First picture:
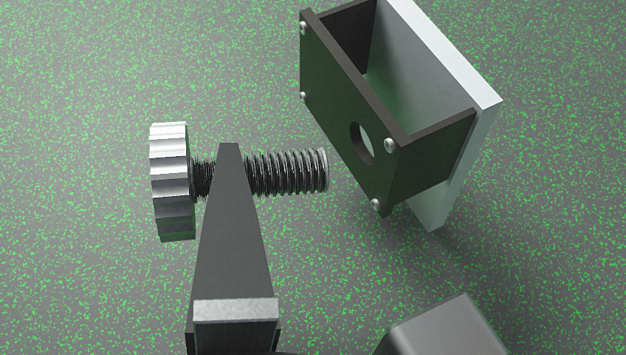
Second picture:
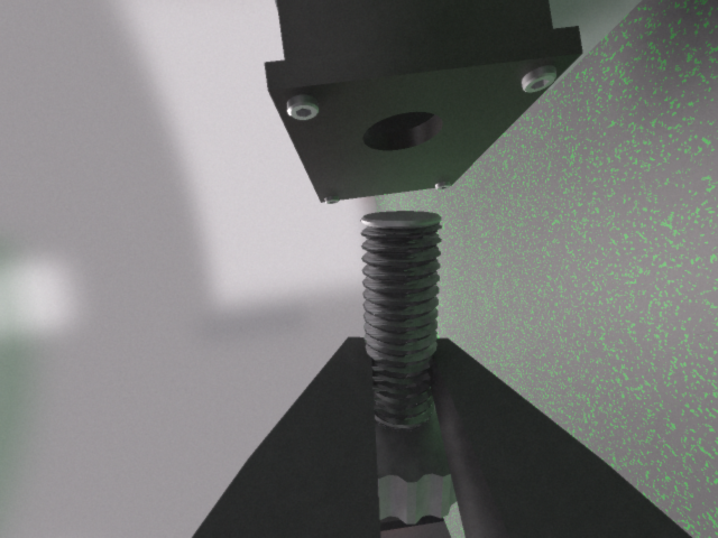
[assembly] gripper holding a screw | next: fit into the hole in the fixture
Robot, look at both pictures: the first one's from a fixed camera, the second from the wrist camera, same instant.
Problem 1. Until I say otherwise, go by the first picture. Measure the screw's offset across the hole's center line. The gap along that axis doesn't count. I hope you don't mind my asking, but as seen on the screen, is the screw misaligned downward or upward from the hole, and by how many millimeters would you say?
Downward, 3.9 mm
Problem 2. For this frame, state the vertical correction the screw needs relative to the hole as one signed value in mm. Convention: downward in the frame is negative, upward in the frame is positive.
+3.9 mm
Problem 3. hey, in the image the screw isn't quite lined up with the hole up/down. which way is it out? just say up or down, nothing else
down
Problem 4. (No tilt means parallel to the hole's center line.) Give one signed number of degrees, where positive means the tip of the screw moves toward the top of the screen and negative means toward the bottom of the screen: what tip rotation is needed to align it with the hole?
19.3
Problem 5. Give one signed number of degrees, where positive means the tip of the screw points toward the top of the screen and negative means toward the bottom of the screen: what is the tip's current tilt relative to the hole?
-19.3
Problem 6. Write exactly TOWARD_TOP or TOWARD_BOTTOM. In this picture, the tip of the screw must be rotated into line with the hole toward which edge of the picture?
TOWARD_TOP
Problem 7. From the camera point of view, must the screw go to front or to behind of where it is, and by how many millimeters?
To behind, 7.3 mm
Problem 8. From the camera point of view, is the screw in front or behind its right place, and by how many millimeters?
In front, 7.3 mm
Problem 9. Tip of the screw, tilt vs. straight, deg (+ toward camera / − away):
4.6°
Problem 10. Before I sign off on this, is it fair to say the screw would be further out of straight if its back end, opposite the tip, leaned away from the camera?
Yes
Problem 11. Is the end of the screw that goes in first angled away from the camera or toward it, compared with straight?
toward
